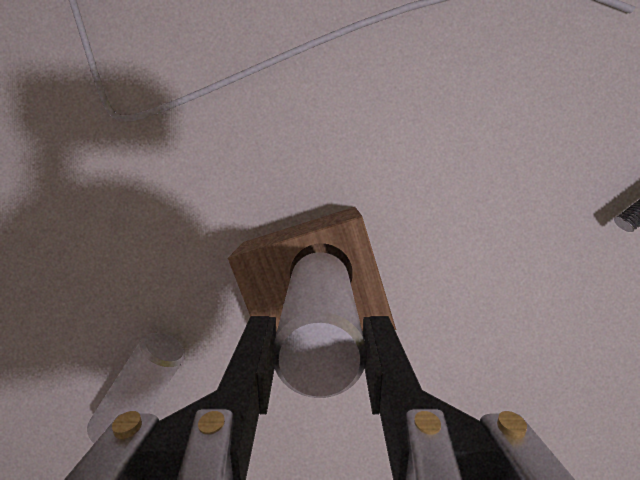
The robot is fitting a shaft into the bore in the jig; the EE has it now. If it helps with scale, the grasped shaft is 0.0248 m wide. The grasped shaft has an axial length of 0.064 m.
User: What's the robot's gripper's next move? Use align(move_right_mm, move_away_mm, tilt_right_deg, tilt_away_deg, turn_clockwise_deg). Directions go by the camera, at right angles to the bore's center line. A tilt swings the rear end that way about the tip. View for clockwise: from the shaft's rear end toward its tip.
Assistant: align(0.6, -0.5, 0, 0, 0)
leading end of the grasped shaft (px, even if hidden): (319, 278)
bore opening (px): (321, 273)
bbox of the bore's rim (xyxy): [289, 243, 352, 303]
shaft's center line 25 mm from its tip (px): (319, 301)
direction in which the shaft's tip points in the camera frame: [0.00, -0.20, 0.98]
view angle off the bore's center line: 18°
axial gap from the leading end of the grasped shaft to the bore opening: 5 mm
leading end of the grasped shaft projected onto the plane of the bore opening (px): (319, 275)
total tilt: 0°
